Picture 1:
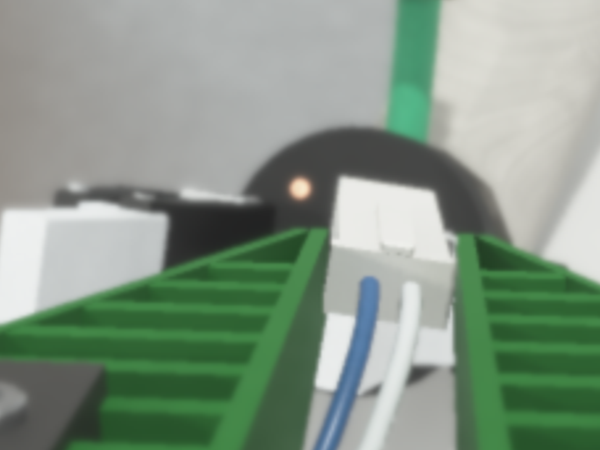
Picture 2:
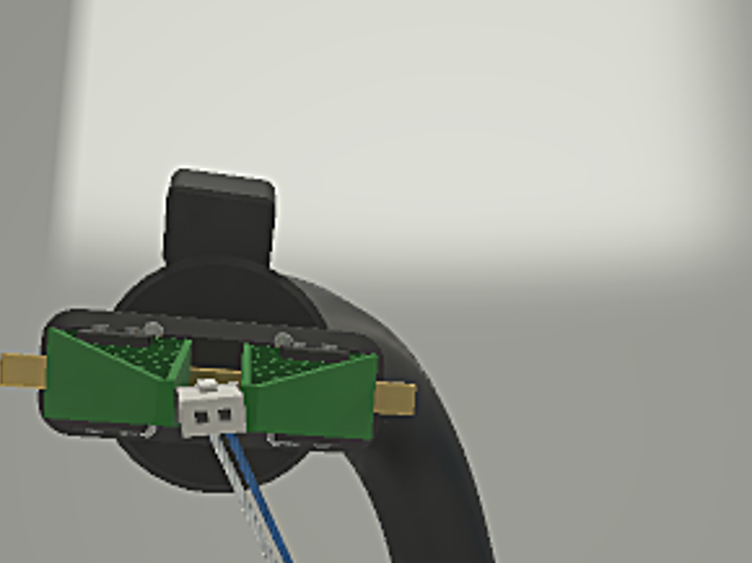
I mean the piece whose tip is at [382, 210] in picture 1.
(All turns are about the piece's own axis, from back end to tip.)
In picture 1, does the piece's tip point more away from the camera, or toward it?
Away

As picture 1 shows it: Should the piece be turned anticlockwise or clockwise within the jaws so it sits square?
Anticlockwise

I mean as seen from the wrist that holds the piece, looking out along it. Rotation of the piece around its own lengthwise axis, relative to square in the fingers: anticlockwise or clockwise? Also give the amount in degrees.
Clockwise, 9°

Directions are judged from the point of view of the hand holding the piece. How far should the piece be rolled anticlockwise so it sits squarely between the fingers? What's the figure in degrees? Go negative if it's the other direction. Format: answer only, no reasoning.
9
